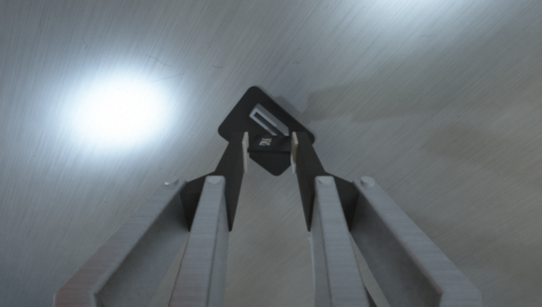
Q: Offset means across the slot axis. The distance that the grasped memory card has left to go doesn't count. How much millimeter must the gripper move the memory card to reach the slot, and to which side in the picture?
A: 4.5 mm to the left

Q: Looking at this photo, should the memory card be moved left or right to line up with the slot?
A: It should be moved left.

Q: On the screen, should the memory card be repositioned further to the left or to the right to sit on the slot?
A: It should be repositioned further to the left.

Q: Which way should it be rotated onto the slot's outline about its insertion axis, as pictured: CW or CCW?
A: CW

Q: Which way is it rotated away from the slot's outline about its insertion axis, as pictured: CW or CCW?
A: CCW

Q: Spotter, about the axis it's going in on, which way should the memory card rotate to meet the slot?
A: Clockwise

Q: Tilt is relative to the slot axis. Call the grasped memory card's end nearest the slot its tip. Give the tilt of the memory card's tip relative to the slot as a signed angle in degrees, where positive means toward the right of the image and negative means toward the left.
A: +4°

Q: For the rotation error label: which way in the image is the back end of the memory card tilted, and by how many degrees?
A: Left, 4°

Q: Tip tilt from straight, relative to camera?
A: 6° away from the camera.

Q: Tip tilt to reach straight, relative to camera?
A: 6° toward the camera.

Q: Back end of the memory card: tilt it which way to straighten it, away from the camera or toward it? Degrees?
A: Away from the camera, 6°

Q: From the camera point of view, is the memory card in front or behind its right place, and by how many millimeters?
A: Behind, 5.4 mm

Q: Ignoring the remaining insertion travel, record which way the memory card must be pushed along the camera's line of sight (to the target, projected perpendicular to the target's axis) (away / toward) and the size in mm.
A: Toward, 5.4 mm
